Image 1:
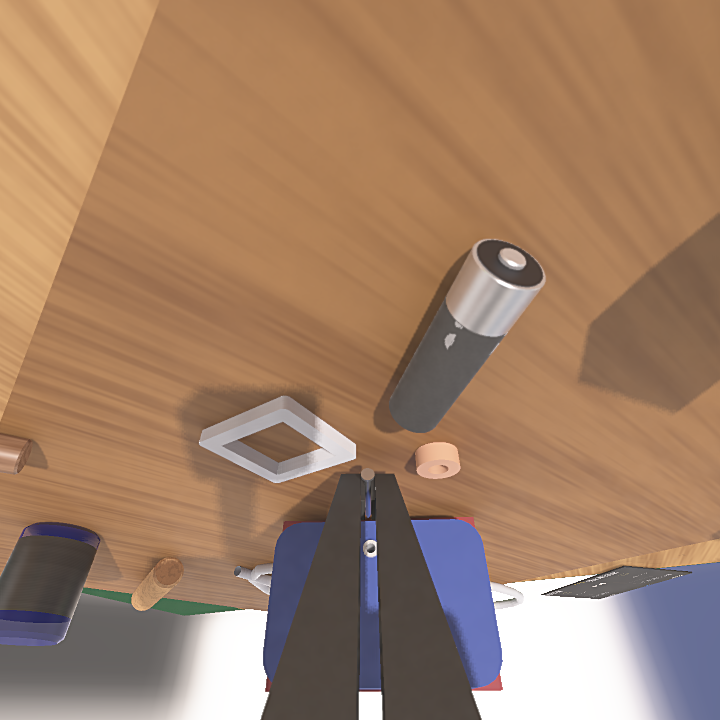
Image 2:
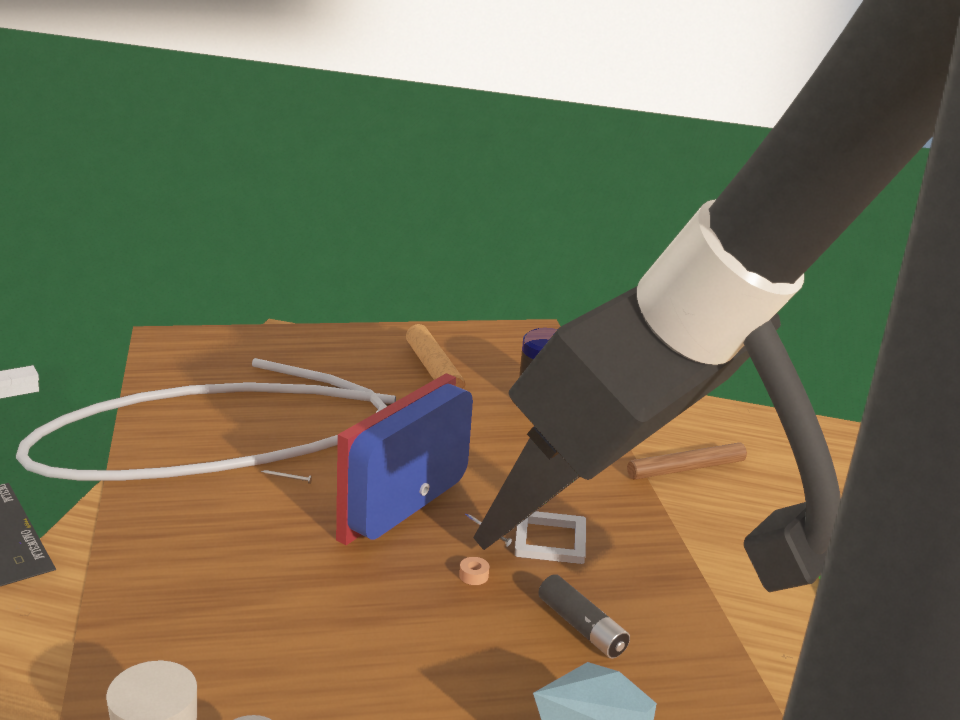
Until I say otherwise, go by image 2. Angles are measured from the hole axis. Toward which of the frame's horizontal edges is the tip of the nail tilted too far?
Toward the top edge
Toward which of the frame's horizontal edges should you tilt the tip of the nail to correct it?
Toward the bottom edge
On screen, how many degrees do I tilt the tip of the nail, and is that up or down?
8°, down
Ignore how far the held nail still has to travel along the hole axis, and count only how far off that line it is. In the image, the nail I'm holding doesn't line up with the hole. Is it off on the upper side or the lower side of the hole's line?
lower
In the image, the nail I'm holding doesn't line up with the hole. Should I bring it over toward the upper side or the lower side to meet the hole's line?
upper
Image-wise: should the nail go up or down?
Up
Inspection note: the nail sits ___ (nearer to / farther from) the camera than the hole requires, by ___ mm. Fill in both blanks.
Farther from, 2 mm
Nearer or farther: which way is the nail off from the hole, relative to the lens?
Farther
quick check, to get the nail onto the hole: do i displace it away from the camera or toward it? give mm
toward the camera, 2 mm
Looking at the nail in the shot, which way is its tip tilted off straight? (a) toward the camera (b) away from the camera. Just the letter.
a
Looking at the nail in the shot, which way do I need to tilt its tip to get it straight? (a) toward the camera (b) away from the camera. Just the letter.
b
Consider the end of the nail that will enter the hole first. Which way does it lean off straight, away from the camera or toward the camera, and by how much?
Toward the camera, 4°
